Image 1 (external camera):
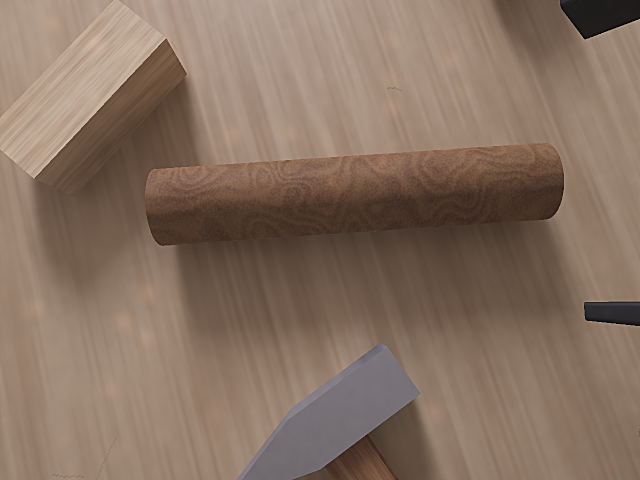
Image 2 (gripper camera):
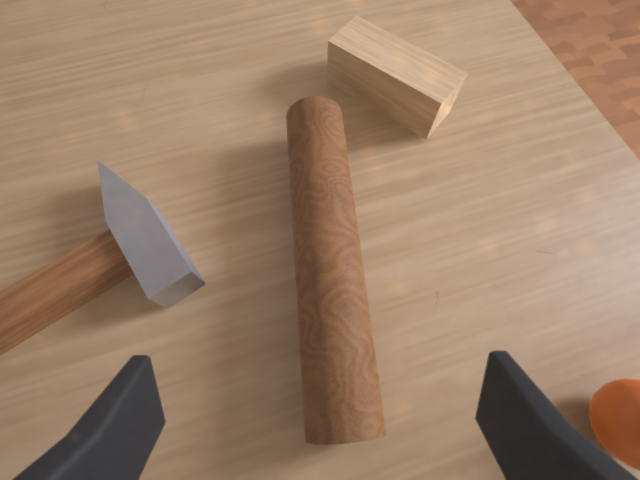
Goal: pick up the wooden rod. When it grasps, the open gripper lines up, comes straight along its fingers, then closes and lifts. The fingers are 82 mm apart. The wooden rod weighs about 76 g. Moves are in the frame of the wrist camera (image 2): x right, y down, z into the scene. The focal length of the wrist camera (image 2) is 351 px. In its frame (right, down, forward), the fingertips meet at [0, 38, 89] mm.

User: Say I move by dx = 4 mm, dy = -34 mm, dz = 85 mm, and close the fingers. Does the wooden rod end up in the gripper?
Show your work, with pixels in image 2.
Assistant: Open fingertips: [246, 248] and [411, 246]
Their height above the table: 11 mm
Way in: clear.
The fingers overlap it by 40 mm from their tips.
Width at the pads: 32 mm
Once gripped, the pads press on it about 5° from head-on.
Weight: about 76 g
Center of mass: [327, 247]
The pads can hold that.
Answer: Yes.
